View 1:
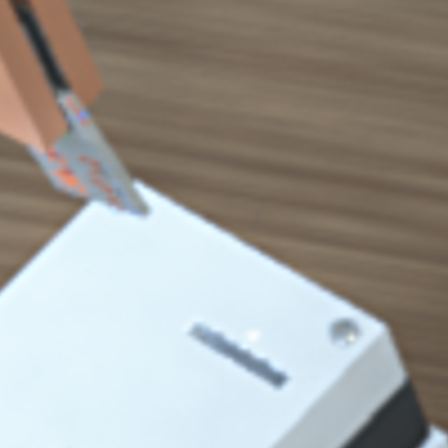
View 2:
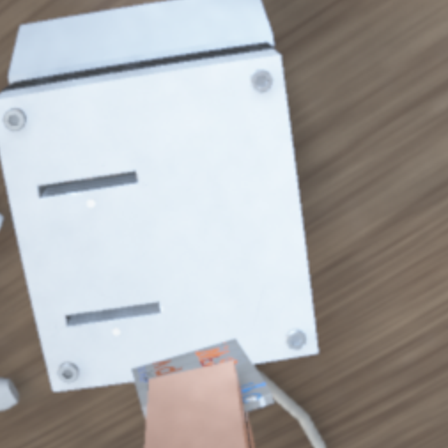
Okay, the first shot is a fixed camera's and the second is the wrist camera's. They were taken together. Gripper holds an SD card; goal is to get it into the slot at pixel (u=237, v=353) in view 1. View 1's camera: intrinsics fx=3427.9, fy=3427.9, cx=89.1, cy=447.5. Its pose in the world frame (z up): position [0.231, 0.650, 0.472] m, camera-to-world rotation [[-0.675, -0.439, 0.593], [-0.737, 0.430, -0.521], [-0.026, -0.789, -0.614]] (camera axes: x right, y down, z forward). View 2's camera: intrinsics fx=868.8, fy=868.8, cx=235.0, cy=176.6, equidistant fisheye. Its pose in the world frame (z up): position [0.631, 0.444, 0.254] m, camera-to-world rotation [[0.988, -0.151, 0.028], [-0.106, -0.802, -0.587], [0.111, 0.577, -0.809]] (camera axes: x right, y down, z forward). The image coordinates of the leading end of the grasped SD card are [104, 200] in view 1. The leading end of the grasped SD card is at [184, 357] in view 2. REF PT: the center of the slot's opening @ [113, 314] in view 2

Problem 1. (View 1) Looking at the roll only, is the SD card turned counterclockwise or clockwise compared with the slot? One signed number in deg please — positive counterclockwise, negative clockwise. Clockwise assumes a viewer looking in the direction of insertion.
5
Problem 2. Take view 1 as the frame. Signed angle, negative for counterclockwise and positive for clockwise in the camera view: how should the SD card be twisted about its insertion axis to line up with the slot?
5°
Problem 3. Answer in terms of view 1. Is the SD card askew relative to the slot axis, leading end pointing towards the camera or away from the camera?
towards
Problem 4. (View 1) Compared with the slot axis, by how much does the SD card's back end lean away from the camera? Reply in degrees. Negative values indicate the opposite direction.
7
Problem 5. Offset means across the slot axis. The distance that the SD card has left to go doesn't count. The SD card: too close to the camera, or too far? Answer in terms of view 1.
Too far
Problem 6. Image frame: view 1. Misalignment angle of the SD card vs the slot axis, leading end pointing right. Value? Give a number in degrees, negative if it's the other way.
7
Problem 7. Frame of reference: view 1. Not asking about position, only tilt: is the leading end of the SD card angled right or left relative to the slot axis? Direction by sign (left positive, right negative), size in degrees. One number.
-7
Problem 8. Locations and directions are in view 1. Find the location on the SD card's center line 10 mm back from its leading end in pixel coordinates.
[80, 164]
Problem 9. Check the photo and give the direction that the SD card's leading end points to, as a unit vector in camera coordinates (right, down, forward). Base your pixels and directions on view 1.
[0.44, 0.60, 0.67]
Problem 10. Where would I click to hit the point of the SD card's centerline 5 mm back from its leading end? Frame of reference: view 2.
[188, 365]
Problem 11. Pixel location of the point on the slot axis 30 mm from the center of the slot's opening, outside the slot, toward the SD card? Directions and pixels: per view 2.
[104, 364]
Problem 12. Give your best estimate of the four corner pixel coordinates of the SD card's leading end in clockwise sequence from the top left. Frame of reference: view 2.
[130, 368], [235, 337], [237, 346], [133, 376]
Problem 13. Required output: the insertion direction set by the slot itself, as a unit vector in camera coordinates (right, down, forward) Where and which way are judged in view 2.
[-0.06, -0.23, 0.97]
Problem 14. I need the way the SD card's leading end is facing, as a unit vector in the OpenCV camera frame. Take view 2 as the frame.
[-0.22, -0.16, 0.96]
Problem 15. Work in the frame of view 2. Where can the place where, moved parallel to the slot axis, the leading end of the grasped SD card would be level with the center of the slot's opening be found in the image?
[183, 298]
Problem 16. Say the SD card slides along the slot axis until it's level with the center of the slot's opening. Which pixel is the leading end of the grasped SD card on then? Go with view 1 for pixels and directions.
[161, 318]
